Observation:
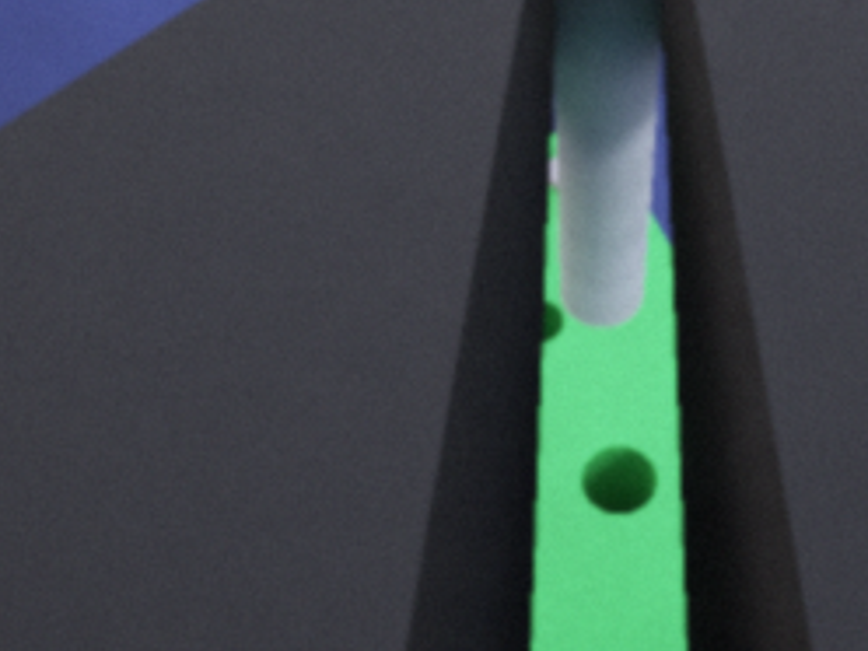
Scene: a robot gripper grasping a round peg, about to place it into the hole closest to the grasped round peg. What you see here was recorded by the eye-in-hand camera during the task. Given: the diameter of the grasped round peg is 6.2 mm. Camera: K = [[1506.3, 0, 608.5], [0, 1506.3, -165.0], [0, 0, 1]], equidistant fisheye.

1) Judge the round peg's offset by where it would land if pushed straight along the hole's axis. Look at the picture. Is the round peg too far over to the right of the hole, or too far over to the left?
left

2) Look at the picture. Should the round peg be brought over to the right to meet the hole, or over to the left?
right

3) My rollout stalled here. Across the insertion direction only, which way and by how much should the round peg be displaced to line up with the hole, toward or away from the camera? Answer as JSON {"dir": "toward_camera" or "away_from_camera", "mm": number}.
{"dir": "toward_camera", "mm": 5}

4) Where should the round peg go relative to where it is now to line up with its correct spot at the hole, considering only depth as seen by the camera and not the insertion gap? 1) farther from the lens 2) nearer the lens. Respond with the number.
2

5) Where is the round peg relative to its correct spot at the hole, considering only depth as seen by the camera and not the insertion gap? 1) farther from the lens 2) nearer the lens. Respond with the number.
1
